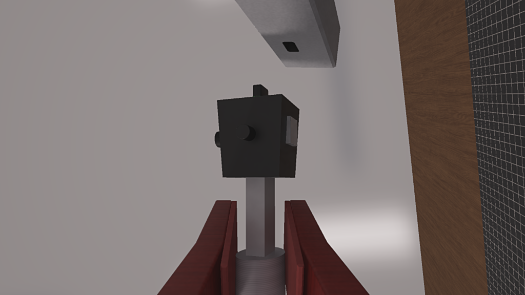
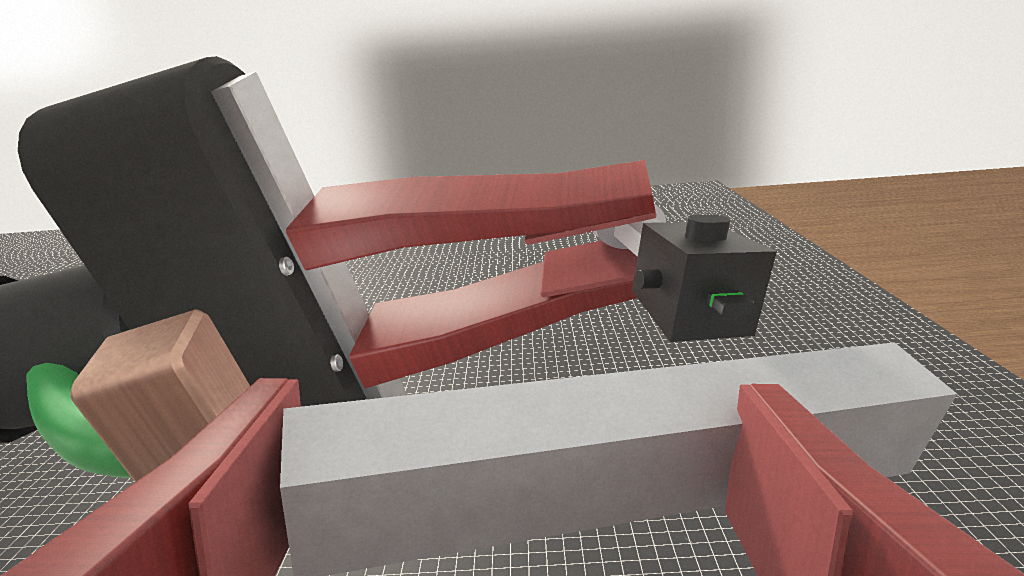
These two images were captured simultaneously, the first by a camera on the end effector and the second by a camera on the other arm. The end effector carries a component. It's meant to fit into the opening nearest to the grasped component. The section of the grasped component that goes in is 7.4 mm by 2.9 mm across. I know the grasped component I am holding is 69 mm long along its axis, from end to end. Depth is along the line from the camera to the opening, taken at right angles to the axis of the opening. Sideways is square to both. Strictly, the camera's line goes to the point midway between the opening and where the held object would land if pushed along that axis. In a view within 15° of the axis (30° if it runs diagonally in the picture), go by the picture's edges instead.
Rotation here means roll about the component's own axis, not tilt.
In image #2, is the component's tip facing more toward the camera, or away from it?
Toward
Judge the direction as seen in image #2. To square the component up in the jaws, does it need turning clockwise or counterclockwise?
Counterclockwise
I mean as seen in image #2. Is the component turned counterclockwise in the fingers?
No
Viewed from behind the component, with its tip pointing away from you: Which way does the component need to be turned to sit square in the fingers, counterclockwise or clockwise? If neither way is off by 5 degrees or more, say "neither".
Clockwise
